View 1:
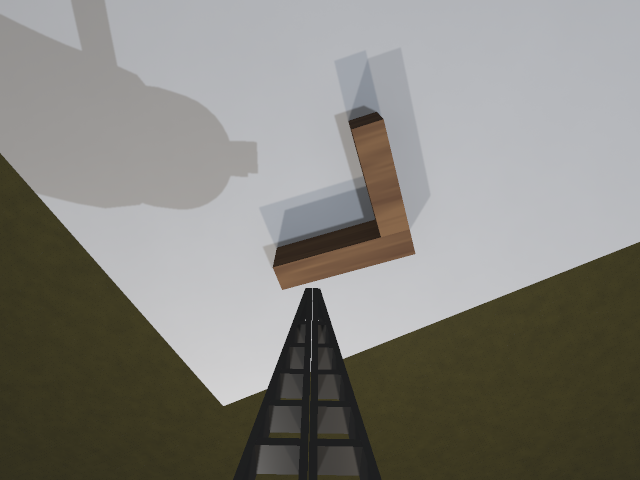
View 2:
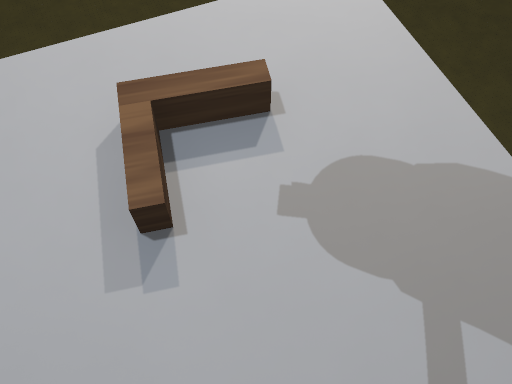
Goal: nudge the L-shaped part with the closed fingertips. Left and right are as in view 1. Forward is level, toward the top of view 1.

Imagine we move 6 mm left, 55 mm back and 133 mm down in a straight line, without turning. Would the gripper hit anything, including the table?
Yes.
